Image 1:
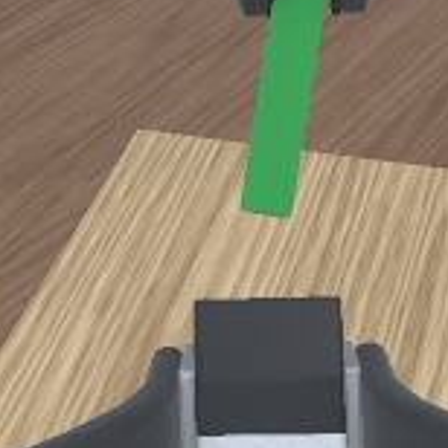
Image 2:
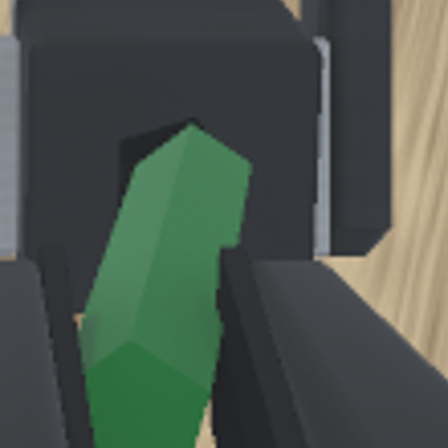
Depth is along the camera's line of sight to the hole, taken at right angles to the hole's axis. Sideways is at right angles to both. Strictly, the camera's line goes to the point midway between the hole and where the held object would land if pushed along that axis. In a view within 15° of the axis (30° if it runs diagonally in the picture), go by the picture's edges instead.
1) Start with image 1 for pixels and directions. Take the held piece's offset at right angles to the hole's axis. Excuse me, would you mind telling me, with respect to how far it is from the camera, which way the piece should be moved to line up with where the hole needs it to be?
Farther from the camera

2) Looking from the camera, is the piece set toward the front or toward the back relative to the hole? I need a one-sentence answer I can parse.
It is set toward the front.

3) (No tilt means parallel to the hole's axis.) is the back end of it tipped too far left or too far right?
right

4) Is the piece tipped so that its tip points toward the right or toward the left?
Its tip points toward the left.
